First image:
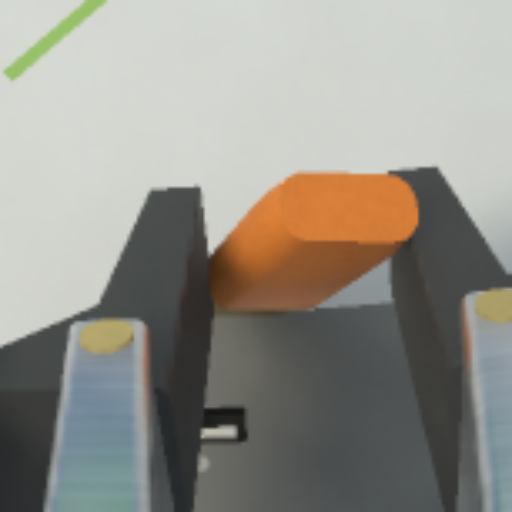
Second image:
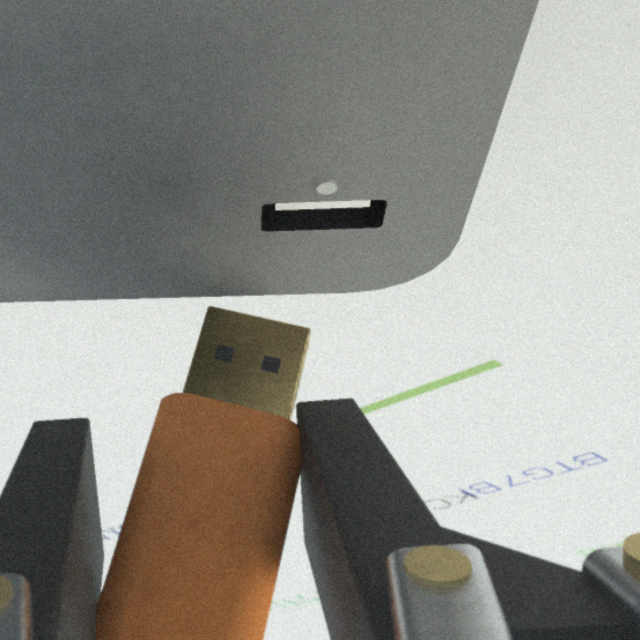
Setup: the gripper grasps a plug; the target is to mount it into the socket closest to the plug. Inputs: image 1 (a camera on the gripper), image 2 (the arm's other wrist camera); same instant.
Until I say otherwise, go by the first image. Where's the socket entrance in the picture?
(200, 426)

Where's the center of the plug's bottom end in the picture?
(240, 301)

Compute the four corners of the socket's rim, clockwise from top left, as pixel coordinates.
(154, 409), (245, 406), (247, 442), (155, 445)

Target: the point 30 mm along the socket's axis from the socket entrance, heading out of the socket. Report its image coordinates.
(183, 404)

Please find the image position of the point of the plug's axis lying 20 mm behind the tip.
(284, 263)

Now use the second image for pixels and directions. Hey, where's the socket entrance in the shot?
(322, 216)

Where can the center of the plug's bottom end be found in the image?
(258, 324)

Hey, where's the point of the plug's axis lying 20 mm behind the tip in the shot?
(215, 486)

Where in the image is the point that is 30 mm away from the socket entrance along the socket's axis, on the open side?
(354, 499)

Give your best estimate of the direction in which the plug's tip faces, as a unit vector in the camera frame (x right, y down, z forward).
[0.30, -0.81, 0.51]

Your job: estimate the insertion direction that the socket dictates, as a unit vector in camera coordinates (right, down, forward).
[0.03, -0.83, 0.56]

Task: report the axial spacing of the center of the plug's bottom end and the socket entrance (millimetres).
3

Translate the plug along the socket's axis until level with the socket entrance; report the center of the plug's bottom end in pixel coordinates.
(257, 300)

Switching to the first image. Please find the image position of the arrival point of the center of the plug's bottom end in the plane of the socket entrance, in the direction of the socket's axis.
(241, 305)

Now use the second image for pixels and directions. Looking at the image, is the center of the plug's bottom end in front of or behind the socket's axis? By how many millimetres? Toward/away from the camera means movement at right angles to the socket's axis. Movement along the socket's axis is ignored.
16 mm behind

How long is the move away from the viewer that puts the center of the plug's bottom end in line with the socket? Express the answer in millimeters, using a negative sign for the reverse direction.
-16

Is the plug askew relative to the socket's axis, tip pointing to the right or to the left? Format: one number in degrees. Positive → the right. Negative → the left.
16.2

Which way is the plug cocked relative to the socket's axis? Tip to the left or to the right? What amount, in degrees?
16.2° right

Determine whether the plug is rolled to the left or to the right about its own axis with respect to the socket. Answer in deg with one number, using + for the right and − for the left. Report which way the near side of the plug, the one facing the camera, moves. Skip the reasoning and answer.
0.0

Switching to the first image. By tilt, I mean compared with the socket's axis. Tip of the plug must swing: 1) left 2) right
2

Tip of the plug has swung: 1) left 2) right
1
